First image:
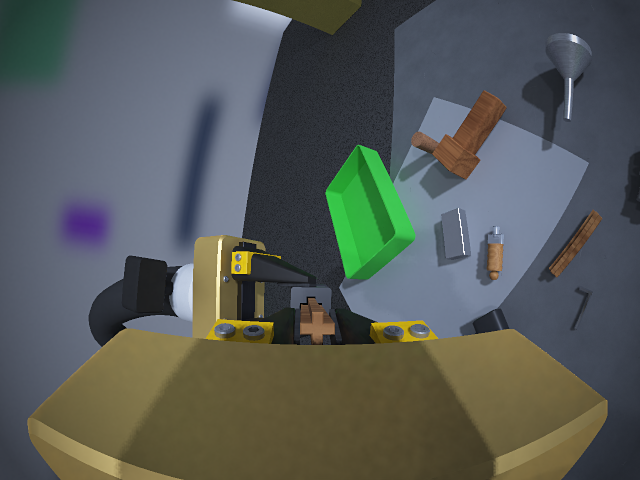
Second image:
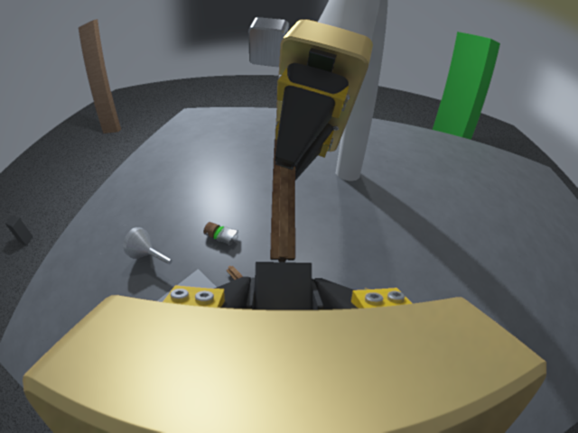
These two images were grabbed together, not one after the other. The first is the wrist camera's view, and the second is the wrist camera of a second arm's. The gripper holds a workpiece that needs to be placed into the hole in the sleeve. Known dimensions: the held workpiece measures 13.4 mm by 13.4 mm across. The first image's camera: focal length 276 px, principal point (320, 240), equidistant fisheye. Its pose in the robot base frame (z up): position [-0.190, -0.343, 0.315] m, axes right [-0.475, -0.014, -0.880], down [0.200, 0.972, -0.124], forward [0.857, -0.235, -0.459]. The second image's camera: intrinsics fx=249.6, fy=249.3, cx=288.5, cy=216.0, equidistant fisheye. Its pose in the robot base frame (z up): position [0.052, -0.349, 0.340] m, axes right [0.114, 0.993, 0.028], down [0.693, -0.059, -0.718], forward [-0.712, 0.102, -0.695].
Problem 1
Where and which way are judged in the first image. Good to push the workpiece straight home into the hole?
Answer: Yes. It's lined up and straight, so slide it straight in.
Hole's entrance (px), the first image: (310, 307)
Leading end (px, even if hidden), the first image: (311, 308)
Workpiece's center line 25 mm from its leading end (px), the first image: (312, 312)
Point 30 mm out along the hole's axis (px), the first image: (312, 312)
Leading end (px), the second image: (282, 259)
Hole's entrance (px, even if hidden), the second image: (282, 266)
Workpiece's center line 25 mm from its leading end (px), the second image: (283, 215)
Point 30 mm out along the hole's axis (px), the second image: (283, 214)
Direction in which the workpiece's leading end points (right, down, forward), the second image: [0.00, 0.93, -0.37]
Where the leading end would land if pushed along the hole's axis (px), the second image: (282, 266)
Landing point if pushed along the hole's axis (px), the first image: (310, 307)
